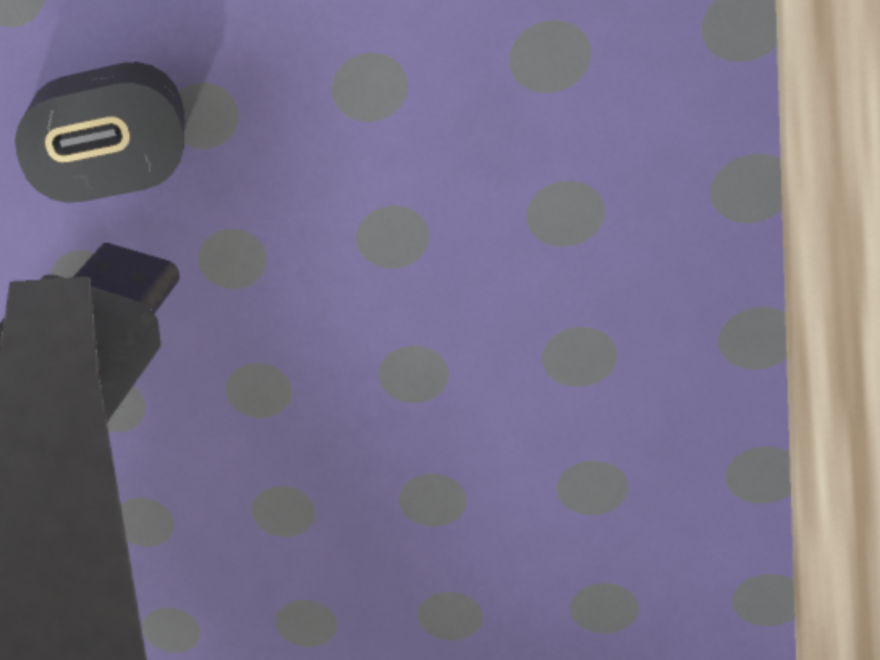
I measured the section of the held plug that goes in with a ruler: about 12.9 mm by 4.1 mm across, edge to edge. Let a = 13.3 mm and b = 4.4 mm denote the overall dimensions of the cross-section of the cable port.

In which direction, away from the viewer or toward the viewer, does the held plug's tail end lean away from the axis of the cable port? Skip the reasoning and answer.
away
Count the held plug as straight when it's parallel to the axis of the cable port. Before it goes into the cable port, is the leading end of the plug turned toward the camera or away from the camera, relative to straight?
toward
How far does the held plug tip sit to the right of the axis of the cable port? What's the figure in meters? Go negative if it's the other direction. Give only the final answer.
0.0125
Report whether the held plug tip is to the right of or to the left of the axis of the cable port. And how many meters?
right, 0.0125 m
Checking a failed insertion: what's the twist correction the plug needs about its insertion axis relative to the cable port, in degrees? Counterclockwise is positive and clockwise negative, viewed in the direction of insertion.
12°
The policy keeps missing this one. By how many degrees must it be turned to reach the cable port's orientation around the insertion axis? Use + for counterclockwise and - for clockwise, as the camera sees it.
12°
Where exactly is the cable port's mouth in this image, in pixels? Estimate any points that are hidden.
(87, 139)
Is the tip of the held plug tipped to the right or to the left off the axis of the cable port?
right
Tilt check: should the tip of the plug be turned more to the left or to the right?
left
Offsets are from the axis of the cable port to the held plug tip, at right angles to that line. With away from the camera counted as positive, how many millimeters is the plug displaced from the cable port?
1.3 mm
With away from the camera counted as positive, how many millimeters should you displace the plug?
-1.3 mm
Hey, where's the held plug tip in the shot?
(139, 261)
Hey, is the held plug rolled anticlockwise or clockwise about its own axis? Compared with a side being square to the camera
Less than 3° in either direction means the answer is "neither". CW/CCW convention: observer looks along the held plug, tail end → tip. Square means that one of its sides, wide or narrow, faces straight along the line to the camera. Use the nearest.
anticlockwise
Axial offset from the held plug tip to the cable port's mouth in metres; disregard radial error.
0.0374 m
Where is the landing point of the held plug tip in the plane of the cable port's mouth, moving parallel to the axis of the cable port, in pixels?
(152, 161)
